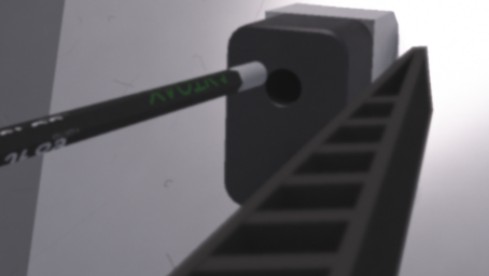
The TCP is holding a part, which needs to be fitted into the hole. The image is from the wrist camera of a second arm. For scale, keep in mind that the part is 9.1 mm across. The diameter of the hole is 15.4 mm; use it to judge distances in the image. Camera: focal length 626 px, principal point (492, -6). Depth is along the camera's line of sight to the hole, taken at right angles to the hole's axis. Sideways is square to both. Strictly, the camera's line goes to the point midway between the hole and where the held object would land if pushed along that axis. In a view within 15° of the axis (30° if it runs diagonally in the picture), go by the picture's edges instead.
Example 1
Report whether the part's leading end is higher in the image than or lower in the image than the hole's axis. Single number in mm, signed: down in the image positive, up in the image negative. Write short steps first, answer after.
Leading end at (258, 73), hole at (282, 87)
Gap along the axis ≈ 15.2 mm
Pushed straight in, it lands at (275, 65)
Its miss has a component of 23.4 px up in the image
Scale that way ≈ 2.43 px/mm
Offset = 23.4 / 2.43 = 9.6 mm
Final answer: -9.6
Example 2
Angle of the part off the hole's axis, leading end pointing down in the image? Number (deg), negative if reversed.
7
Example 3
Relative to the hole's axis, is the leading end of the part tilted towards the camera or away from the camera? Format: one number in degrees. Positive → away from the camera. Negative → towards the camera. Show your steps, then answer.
Leading end at (258, 73)
50 mm back along its center line: (153, 103)
If it were straight, that would be at (183, 108)
The difference has a component of 26.7 px away from the camera
At about 3.0 px/mm, that's 26.7 / 3.0 = 8.9 mm
Its back end leans asin(8.9 / 50) = 10° that way, so its leading end points towards the camera
Final answer: -10
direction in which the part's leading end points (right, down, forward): [0.30, -0.07, 0.95]
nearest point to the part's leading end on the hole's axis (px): (266, 97)
